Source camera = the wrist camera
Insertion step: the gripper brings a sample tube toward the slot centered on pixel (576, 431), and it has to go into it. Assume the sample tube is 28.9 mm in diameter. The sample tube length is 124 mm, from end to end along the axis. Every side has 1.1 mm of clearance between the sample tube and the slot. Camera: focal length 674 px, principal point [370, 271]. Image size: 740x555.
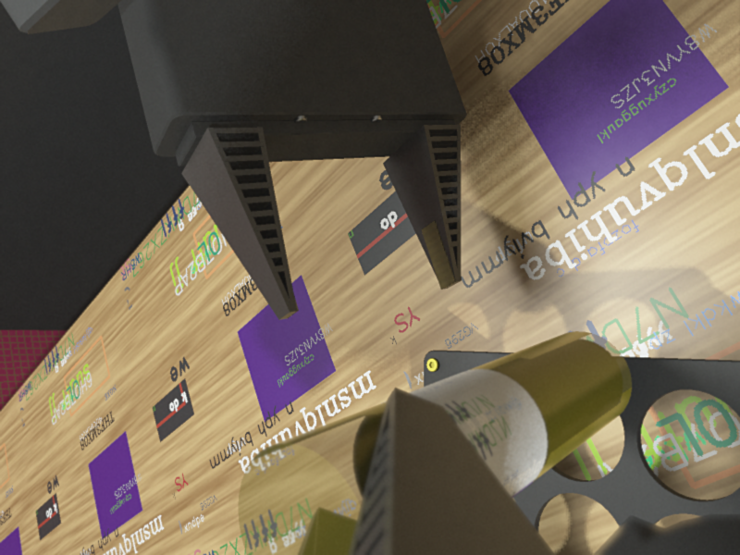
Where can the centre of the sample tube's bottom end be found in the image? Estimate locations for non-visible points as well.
[583, 378]

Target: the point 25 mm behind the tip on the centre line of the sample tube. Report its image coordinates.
[550, 396]

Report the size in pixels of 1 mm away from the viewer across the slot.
2.9

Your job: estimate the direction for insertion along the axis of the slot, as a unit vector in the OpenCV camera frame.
[0.68, 0.07, 0.73]

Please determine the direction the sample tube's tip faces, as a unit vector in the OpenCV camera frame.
[0.61, -0.07, 0.79]

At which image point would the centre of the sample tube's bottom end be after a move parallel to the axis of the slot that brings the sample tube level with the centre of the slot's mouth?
[598, 376]

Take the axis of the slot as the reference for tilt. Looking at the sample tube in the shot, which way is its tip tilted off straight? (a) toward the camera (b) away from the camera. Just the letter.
b

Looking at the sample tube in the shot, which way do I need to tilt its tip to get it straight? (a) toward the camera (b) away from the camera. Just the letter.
a

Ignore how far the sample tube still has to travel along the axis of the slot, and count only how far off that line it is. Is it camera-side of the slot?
Yes.

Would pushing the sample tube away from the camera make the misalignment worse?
No

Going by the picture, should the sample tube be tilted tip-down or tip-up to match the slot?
tip-down
